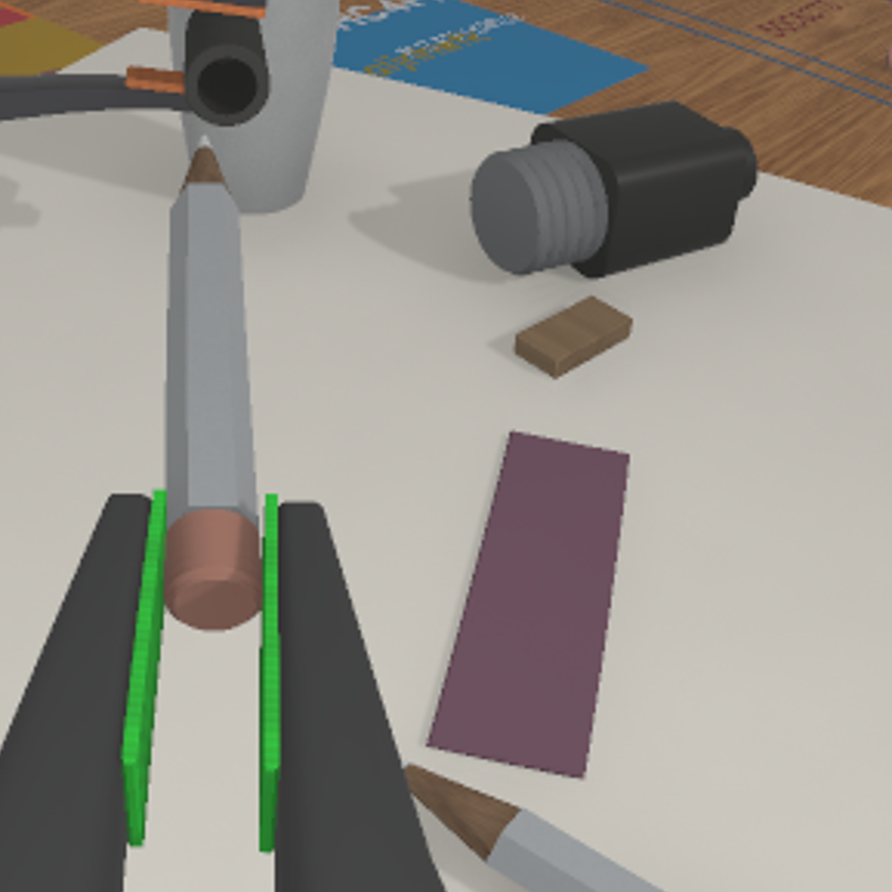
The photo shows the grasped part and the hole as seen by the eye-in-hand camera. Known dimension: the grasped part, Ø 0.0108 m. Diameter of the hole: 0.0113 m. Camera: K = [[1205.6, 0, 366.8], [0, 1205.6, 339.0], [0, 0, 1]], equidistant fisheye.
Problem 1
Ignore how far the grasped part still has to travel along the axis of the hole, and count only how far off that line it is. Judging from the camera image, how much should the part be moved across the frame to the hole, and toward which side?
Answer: 4.5 mm toward the right
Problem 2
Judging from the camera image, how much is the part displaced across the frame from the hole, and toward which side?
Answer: 4.5 mm toward the left
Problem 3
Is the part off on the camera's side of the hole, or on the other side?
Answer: the other side
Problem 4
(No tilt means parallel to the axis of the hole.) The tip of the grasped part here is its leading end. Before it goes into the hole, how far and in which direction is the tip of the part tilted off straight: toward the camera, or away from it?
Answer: 8° toward the camera
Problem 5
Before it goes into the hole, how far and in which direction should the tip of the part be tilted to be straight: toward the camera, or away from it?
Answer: 8° away from the camera
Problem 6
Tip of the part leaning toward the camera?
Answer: Yes
